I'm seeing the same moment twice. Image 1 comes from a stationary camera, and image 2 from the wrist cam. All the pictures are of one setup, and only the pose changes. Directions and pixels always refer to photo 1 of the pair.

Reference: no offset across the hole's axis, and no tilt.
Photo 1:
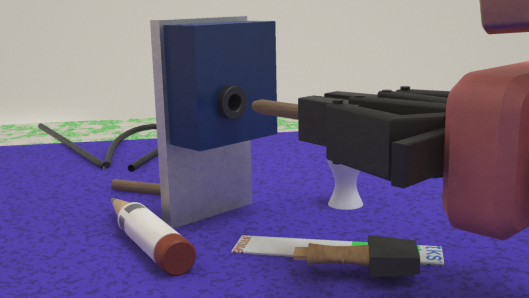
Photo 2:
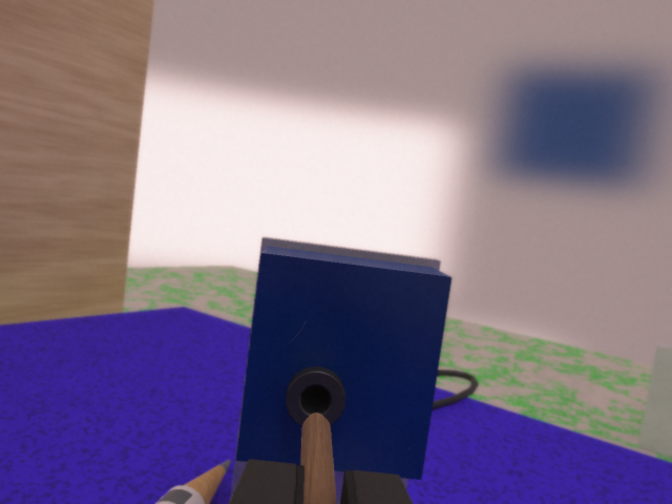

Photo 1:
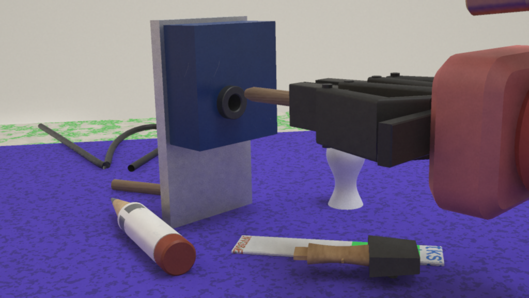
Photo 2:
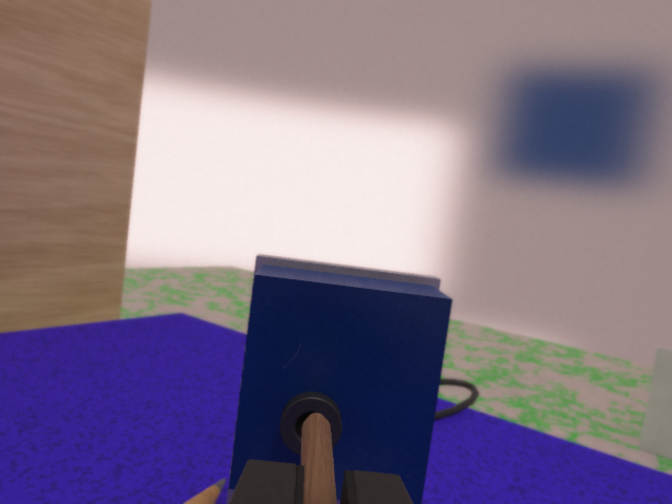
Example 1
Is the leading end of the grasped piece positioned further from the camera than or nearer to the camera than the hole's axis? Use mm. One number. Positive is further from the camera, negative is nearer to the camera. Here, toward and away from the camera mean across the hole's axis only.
-0.7
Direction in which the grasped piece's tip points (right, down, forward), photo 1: [-0.70, -0.15, 0.70]

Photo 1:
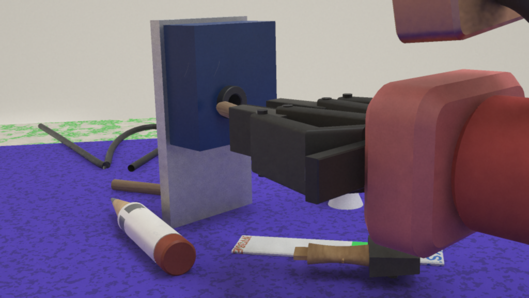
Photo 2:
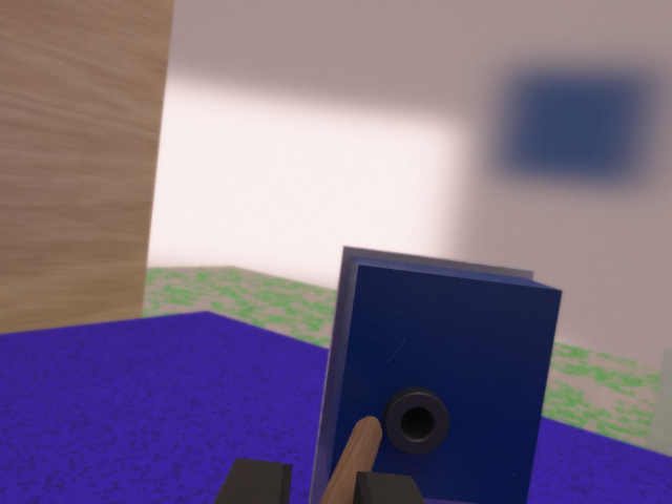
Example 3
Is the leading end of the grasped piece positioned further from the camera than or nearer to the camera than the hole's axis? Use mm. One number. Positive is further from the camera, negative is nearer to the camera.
-13.6
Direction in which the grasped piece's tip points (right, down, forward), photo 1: [-0.49, -0.22, 0.84]
